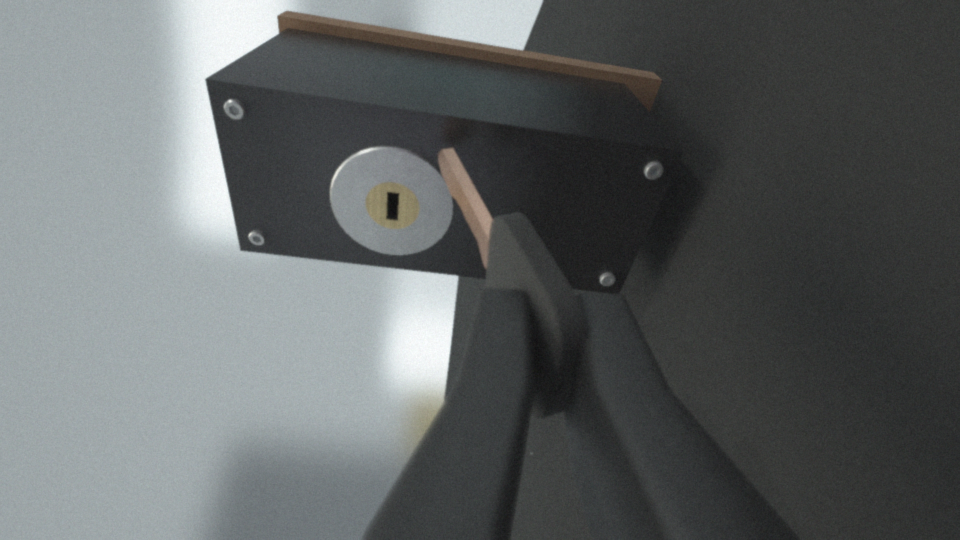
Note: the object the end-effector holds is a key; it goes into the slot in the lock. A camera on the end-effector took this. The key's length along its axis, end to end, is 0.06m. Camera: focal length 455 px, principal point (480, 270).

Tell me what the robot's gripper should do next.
Tilt the key's back end 20° left and 3° towards the camera, pivoting on its tip. Roll it 7° clockwise, as seen from its back end. Move the key 9.2 mm left and 18.1 mm away from the camera. Then guide it straight in.
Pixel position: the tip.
(443, 156)
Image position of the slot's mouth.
(392, 206)
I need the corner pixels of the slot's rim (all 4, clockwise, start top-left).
(387, 191), (399, 193), (397, 220), (386, 219)
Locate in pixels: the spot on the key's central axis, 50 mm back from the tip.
(533, 330)
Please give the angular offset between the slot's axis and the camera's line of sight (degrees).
32°
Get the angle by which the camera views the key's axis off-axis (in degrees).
35°
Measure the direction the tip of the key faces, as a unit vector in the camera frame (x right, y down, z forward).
[-0.32, -0.69, 0.65]
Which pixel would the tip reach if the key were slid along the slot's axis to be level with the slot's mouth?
(444, 149)
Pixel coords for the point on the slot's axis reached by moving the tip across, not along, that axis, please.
(390, 214)
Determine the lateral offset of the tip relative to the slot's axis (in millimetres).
20.3 mm
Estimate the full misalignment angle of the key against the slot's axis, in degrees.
20°
